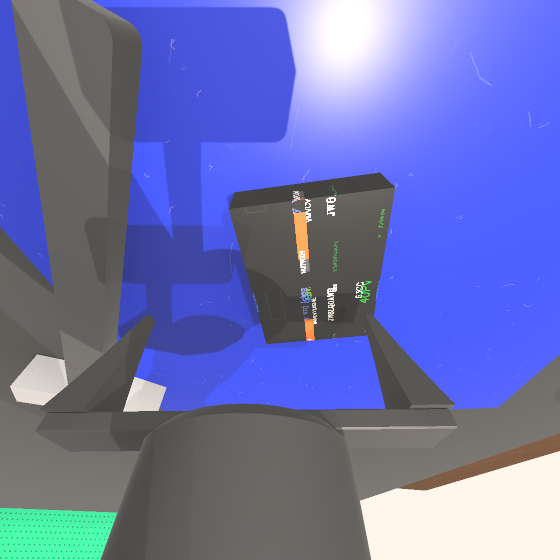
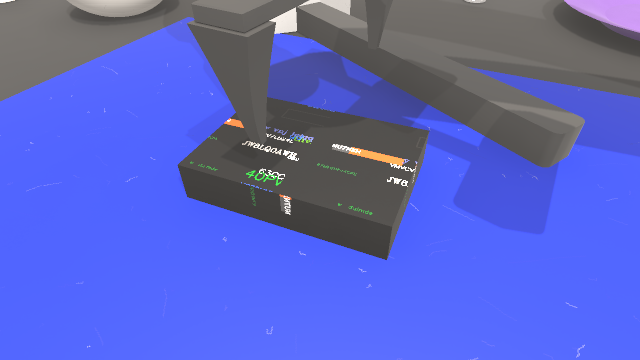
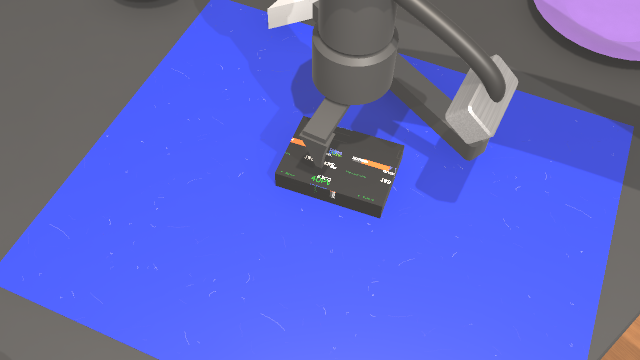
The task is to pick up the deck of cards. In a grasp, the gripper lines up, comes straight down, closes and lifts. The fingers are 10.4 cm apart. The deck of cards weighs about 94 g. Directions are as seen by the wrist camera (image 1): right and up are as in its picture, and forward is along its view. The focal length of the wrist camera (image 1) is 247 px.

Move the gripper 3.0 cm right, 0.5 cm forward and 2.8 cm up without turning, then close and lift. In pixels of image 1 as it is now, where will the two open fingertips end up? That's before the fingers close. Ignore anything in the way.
[216, 262] and [419, 260]

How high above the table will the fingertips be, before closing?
1.2 cm

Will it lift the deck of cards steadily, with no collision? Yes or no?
Yes

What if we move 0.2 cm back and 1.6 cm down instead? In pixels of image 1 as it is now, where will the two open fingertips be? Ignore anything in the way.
[151, 351] and [364, 350]

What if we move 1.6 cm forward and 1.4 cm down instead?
[167, 339] and [354, 338]
